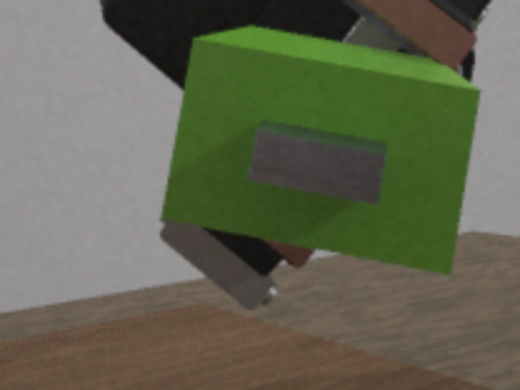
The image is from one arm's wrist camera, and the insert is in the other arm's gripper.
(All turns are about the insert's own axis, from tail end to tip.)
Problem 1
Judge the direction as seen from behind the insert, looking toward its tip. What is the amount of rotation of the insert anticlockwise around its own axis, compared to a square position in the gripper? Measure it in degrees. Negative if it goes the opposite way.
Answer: -27.9
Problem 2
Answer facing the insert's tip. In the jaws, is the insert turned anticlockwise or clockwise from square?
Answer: Anticlockwise
